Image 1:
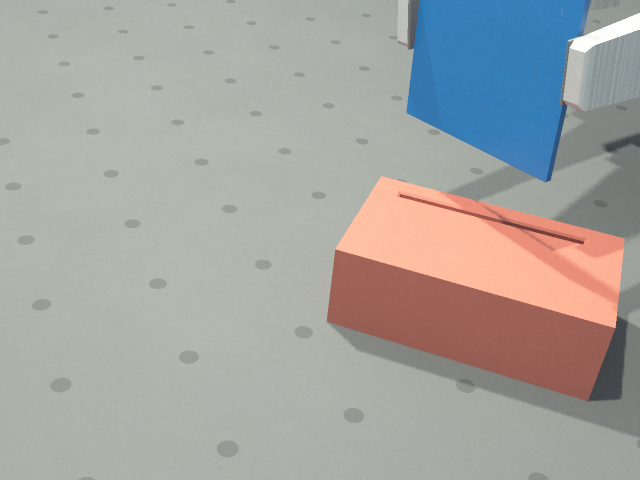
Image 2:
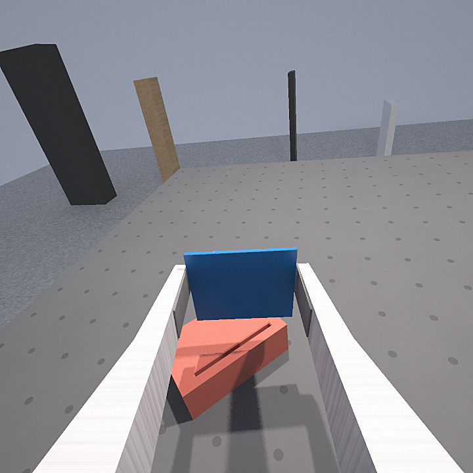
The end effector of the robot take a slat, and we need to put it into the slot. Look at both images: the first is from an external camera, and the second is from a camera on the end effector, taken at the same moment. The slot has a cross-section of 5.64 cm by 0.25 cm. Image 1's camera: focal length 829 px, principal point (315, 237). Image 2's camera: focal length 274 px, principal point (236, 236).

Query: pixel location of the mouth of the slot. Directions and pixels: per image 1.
(489, 217)
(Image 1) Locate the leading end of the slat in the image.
(472, 144)
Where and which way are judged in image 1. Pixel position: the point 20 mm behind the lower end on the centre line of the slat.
(483, 78)
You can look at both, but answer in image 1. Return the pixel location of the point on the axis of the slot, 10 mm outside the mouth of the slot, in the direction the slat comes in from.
(496, 188)
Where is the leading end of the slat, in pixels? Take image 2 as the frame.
(244, 317)
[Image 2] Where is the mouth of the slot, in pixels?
(234, 347)
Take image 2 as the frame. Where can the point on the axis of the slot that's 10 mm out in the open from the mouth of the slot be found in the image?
(232, 337)
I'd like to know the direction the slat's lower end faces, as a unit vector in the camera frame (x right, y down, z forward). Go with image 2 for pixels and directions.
[0.06, 0.83, 0.56]
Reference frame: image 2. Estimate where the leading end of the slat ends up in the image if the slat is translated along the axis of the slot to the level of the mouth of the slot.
(248, 340)
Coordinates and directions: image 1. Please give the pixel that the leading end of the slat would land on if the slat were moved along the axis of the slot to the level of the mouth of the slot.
(459, 206)
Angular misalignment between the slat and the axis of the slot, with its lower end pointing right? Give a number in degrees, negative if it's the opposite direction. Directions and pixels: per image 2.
-4
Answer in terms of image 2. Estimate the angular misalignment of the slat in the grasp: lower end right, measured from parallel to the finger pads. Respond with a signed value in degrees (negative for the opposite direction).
2
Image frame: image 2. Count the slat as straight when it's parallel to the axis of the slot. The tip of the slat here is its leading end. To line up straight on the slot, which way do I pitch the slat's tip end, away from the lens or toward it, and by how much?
Toward the lens, 2°
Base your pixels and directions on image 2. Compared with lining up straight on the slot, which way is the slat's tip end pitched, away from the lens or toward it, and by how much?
Away from the lens, 2°
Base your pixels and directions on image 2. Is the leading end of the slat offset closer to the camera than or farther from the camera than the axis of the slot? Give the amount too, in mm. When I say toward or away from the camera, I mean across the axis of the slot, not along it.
2.8 mm farther
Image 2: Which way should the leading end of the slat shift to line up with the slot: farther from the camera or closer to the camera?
closer
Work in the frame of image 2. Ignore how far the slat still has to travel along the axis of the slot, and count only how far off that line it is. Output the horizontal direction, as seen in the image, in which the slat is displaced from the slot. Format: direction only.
right
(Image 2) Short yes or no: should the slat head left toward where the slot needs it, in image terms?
Yes
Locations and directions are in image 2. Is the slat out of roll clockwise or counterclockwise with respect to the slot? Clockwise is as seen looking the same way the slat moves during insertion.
clockwise
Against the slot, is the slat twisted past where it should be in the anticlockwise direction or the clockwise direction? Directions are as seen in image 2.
clockwise
